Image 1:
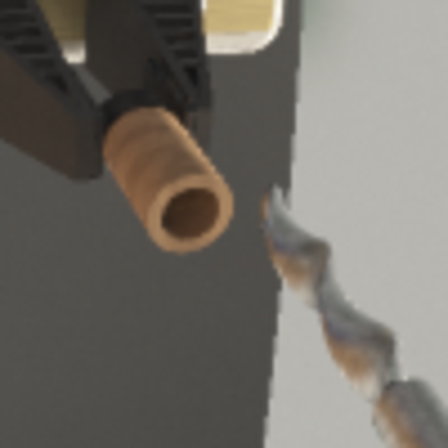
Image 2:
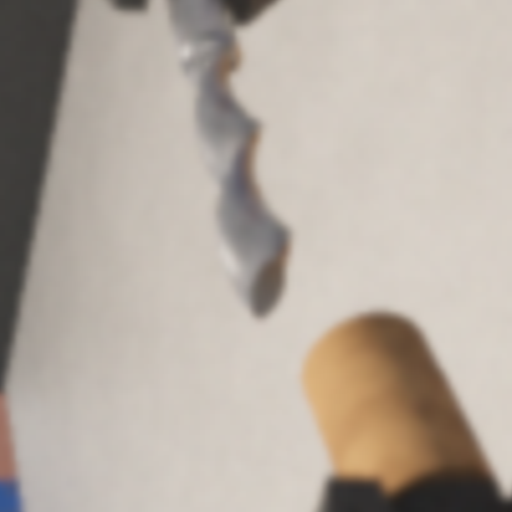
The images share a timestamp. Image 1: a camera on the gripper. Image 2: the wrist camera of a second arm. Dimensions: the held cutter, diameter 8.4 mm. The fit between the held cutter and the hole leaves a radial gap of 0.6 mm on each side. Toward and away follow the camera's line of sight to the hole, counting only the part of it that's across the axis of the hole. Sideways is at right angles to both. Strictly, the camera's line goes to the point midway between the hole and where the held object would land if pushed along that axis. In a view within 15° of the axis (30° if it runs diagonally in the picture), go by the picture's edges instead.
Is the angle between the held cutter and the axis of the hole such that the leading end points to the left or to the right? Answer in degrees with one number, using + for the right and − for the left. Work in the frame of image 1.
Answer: 2

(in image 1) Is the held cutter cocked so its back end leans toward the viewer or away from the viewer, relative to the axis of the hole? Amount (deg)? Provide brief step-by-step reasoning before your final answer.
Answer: If it were straight, the held cutter would be seen about 42° from end-on
It's seen about 35° from end-on
Its back end leans 42 - 35 = 7° toward the viewer, so its leading end points away from the viewer
Final answer: 7° toward
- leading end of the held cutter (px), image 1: x=271, y=210
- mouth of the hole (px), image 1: x=190, y=214
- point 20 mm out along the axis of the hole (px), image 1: x=242, y=292
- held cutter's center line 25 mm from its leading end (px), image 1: x=335, y=303
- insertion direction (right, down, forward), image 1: [-0.23, -0.66, 0.72]
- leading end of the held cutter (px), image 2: x=267, y=289
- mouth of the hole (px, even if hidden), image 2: x=365, y=365
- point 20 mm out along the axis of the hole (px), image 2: x=312, y=253
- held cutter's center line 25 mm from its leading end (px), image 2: x=234, y=151
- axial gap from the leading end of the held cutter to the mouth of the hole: 7.2 mm
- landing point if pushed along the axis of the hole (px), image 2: x=285, y=333
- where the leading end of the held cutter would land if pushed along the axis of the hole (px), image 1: x=251, y=185
